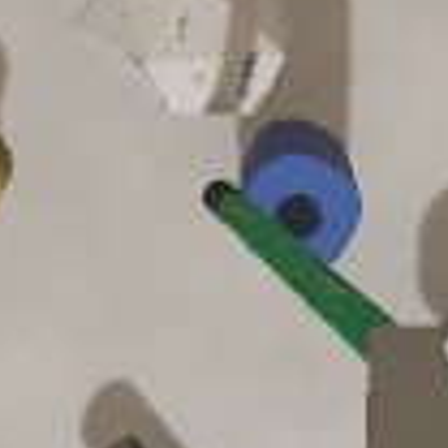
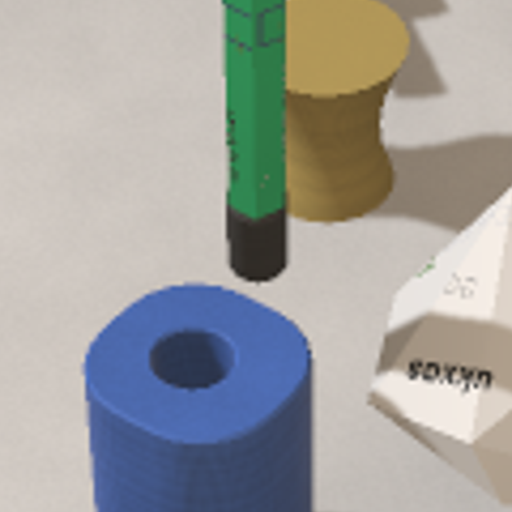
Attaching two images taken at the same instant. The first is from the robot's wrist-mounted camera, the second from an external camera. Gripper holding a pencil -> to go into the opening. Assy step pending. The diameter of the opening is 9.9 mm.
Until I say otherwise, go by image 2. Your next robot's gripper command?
Tilt the pencil's rear end 14° further from the camera, pivoting on its leading end. Move the pencil 8.2 mm to the left and 15.2 mm nearer to the camera. Then slide it straight in.
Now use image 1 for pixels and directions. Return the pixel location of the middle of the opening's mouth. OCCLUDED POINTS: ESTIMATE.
(298, 216)
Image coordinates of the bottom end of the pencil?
(218, 195)
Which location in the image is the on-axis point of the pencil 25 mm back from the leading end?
(245, 220)
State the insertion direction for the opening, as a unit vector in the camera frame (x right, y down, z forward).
[0.00, -0.36, 0.93]
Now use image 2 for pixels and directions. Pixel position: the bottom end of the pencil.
(258, 261)
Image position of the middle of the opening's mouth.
(193, 357)
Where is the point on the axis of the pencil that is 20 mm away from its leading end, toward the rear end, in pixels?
(256, 167)
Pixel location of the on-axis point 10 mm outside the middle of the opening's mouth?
(190, 296)
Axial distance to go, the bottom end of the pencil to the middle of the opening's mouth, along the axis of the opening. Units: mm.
0.8 mm
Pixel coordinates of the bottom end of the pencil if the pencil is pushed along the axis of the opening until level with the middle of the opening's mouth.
(258, 266)
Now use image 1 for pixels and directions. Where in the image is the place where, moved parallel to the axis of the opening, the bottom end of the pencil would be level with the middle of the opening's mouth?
(219, 194)
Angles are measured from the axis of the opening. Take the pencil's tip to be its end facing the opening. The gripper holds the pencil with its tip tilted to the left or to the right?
The tip is tilted to the left.
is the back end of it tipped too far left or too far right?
right
